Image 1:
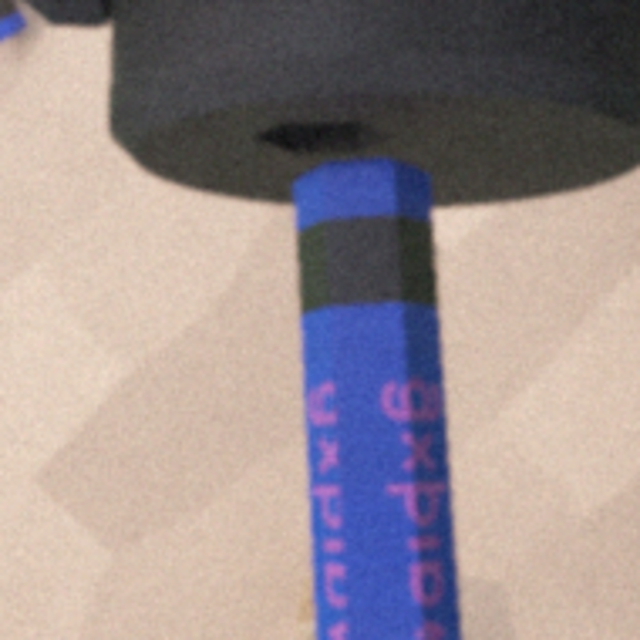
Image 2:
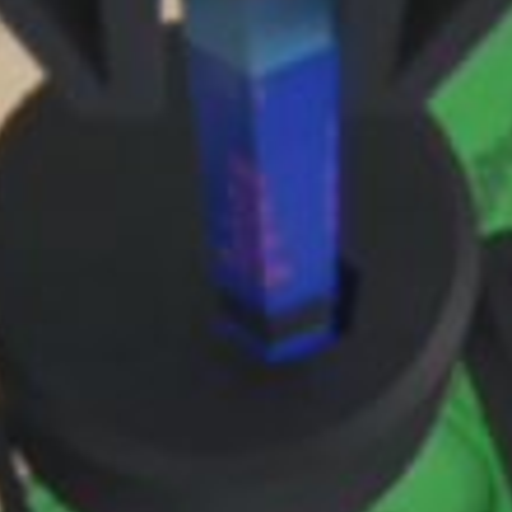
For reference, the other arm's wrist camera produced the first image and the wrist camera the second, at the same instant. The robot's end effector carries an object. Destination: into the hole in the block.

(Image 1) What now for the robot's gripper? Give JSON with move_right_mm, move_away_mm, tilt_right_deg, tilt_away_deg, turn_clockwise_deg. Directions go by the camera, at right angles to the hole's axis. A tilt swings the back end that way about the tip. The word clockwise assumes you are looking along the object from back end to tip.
{"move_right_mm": -2.4, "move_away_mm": 1.6, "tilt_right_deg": -3, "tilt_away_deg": 0, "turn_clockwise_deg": 4}
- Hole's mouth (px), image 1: (324, 138)
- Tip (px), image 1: (360, 171)
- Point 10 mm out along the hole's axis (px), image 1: (323, 287)
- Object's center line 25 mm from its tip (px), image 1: (384, 569)
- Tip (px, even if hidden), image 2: (277, 306)
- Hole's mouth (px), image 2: (300, 293)
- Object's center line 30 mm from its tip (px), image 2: (266, 105)
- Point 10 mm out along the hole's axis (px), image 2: (306, 233)
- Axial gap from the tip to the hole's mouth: 2.7 mm
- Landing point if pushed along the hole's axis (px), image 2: (276, 321)
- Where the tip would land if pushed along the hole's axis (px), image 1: (360, 132)
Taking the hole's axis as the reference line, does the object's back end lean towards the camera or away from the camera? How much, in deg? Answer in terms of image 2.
Towards, 1°
